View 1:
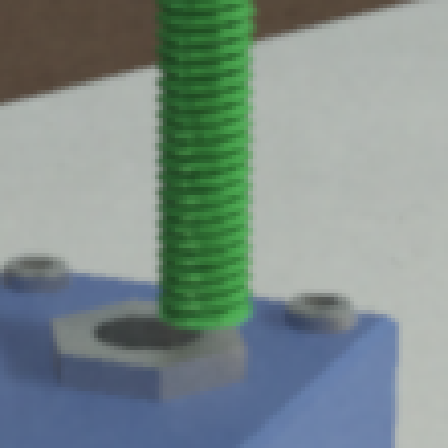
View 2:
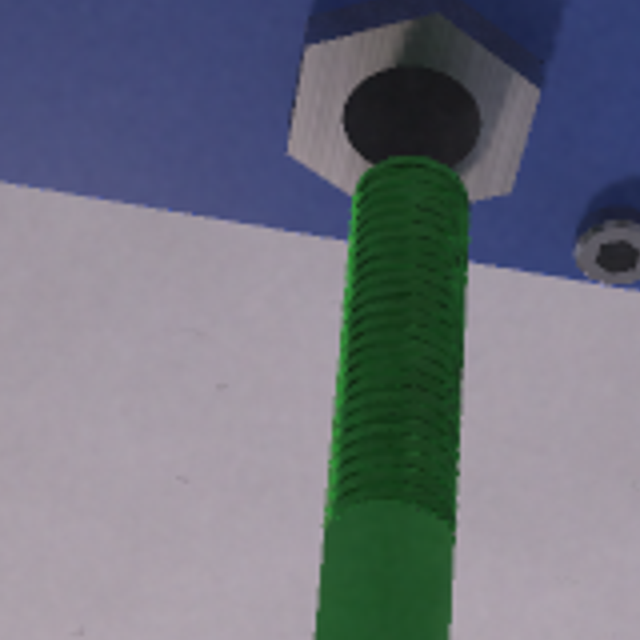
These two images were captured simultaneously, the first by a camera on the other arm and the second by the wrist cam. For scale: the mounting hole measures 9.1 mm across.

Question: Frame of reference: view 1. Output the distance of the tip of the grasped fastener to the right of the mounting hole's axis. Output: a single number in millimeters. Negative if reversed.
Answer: 4.7
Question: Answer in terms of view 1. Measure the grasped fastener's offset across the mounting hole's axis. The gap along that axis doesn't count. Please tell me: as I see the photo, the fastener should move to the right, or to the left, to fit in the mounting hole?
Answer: To the left
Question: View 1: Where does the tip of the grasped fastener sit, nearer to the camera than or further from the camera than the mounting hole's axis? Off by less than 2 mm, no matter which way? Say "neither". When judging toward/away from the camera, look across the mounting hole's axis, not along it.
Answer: neither
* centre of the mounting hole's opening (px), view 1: (147, 332)
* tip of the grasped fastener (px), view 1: (204, 314)
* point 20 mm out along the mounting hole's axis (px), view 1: (145, 93)
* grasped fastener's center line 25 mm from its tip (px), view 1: (204, 10)
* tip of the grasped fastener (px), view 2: (411, 198)
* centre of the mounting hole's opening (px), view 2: (412, 122)
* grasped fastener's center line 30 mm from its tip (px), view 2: (388, 548)
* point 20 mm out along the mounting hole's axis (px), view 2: (402, 344)
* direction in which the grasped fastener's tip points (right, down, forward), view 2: [0.02, -0.83, 0.56]
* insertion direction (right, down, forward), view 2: [0.00, -0.83, 0.56]
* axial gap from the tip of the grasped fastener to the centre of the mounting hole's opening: 1.9 mm
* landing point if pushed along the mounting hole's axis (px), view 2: (412, 178)
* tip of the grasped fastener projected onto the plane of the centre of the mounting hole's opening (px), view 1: (204, 336)
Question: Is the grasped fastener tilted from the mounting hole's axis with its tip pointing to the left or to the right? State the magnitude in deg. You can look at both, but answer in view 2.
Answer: right, 1°
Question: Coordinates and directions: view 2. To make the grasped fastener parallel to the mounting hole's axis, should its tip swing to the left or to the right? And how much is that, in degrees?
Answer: left, 1°
